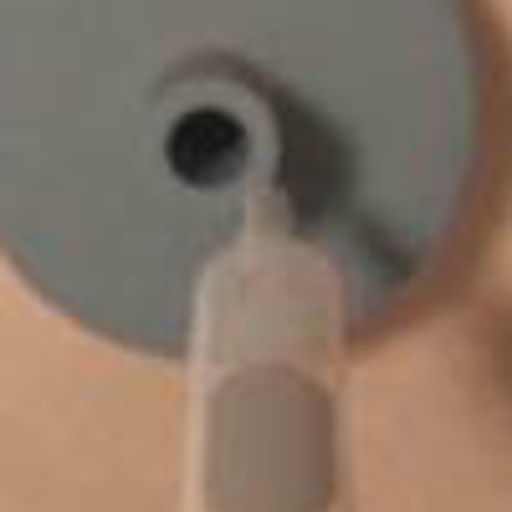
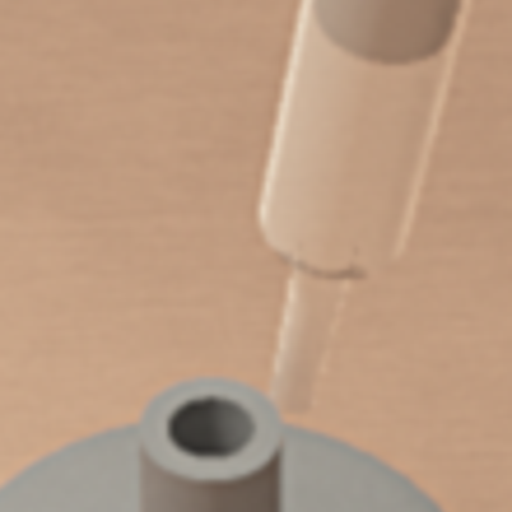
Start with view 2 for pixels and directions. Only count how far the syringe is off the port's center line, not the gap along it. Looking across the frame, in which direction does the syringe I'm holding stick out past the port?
To the right.
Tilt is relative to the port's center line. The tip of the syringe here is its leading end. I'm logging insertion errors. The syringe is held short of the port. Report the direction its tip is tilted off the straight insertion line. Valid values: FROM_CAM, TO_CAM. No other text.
FROM_CAM
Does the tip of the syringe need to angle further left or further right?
Further right
